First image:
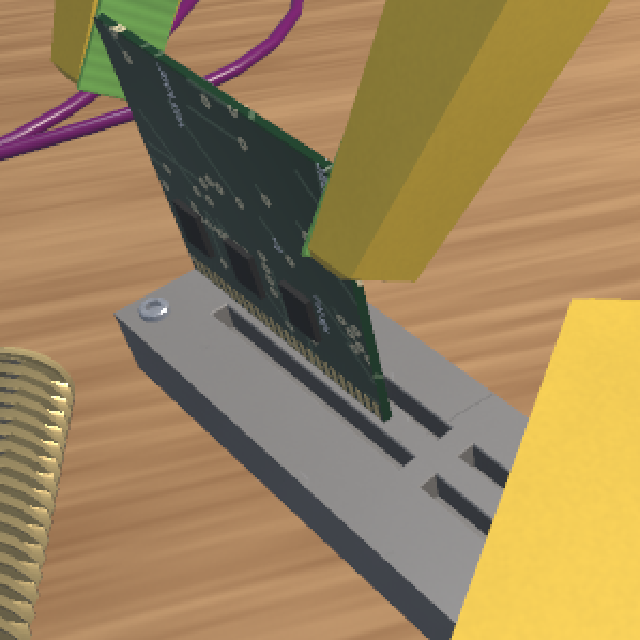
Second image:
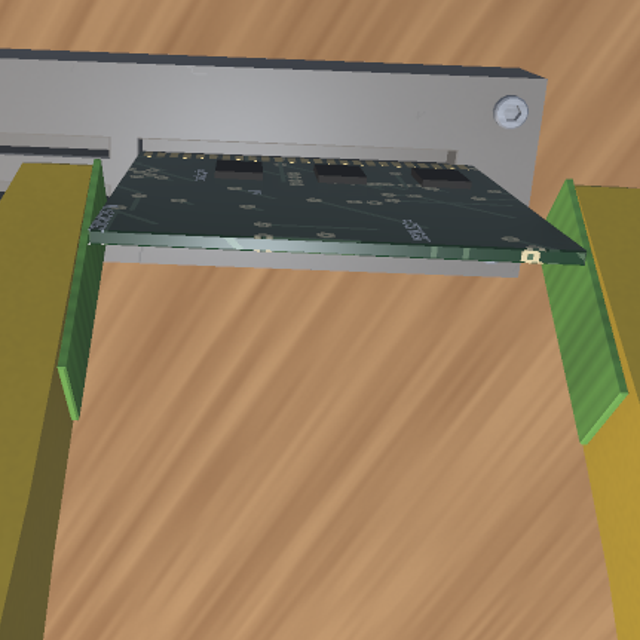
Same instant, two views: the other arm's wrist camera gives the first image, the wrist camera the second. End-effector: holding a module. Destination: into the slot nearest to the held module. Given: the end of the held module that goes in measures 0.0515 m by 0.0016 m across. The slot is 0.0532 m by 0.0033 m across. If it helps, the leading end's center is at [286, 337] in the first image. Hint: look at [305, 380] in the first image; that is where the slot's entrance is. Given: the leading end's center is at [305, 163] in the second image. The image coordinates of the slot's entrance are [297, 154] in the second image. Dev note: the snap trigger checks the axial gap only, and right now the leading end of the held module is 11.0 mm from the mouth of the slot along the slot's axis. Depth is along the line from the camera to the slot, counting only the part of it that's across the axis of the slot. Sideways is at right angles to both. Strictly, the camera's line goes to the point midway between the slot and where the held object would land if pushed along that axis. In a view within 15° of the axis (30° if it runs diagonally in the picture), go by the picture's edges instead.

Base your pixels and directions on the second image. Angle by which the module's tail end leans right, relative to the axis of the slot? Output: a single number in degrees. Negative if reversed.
-0.8
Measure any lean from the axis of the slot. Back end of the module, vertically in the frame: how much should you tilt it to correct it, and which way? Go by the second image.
2.4°, down
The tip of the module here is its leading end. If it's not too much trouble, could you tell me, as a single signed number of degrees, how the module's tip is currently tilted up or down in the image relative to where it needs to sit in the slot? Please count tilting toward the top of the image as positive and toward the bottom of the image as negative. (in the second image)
-2.4°
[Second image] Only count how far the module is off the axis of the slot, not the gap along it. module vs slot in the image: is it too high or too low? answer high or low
high
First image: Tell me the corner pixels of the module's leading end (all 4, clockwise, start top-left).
[196, 270], [204, 265], [389, 415], [382, 421]
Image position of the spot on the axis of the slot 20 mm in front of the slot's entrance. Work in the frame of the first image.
[282, 295]
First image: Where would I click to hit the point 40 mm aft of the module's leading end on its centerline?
[219, 135]
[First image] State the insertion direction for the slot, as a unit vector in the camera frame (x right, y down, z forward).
[-0.01, 0.68, 0.73]
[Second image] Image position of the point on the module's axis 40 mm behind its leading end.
[328, 228]
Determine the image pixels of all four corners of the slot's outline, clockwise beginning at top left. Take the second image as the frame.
[138, 139], [456, 151], [454, 170], [138, 158]
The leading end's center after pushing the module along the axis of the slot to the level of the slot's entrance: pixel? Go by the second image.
[300, 148]
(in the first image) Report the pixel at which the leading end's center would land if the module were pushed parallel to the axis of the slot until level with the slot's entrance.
[299, 382]
